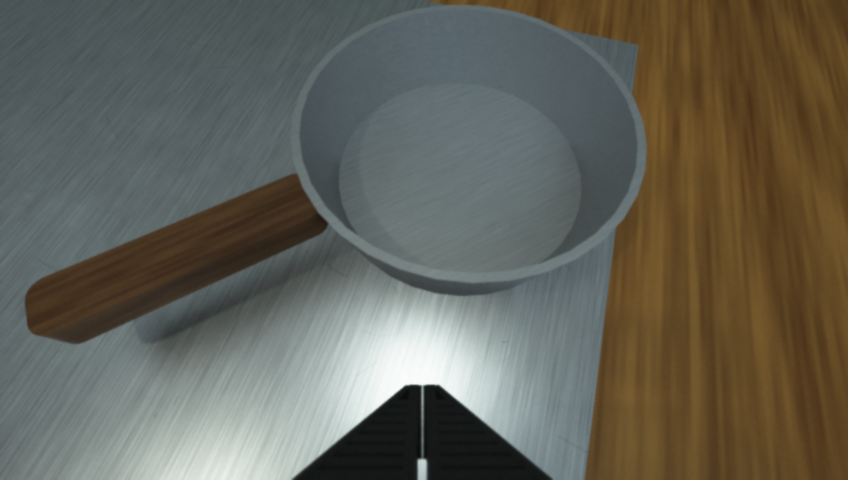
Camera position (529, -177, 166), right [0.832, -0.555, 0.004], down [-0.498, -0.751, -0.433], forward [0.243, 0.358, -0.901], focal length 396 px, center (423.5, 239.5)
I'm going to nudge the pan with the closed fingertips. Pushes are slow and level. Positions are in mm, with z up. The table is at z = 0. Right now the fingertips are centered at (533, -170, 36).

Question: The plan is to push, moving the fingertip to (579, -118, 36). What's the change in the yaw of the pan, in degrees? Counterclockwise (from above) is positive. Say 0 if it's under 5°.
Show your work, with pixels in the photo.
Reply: The push goes from (422, 401) to (446, 206).
In the photo, it goes mostly up.
The center of mass is at (448, 164). Projected to the push's height, it's at (451, 132).
The push's line passes through the center of mass.
Pushing up, through the center of mass, slides it with almost no turn.
Answer: 0

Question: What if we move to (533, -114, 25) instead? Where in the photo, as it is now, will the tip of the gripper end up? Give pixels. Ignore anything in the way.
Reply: (341, 271)

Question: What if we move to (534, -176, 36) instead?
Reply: (434, 417)

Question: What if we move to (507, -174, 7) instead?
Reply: (367, 461)

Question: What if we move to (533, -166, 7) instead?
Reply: (415, 395)

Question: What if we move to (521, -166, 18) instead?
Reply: (386, 414)

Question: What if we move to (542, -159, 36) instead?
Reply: (427, 353)

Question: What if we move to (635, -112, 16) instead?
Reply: (534, 161)
